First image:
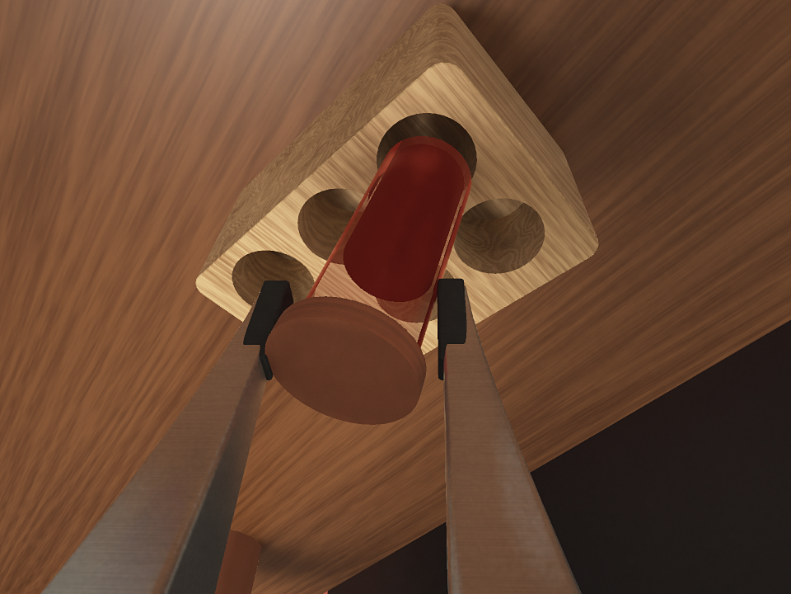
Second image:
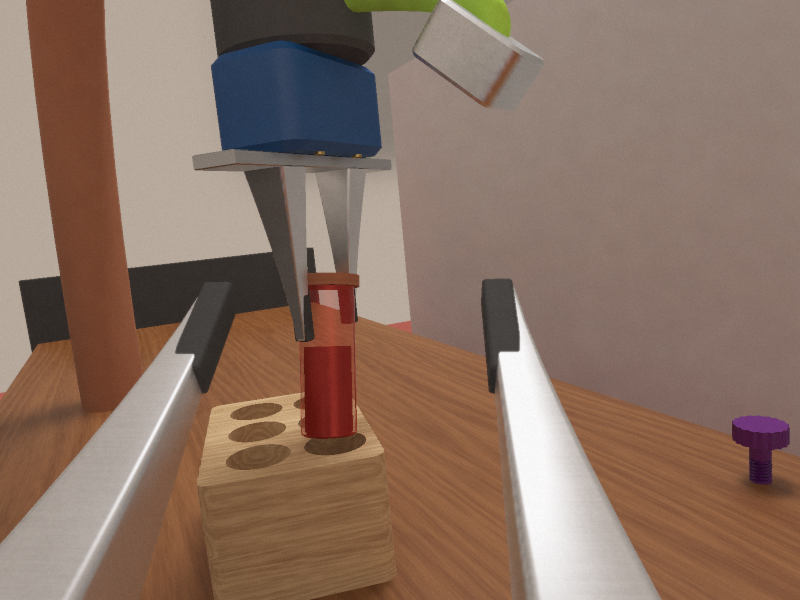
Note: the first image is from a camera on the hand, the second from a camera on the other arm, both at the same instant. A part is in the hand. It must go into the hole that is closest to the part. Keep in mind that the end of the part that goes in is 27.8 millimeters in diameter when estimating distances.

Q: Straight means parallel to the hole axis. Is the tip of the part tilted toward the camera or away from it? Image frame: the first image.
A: toward

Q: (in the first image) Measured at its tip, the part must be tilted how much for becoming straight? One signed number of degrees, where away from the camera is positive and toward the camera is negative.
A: +2.4°

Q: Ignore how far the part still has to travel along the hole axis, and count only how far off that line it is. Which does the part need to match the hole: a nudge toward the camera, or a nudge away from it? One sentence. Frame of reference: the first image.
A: It needs a nudge toward the camera.

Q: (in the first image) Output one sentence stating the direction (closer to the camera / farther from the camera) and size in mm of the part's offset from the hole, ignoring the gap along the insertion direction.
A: The part is 3 mm farther from the camera.

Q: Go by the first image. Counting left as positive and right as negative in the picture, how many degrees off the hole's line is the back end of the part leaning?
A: 12.4°
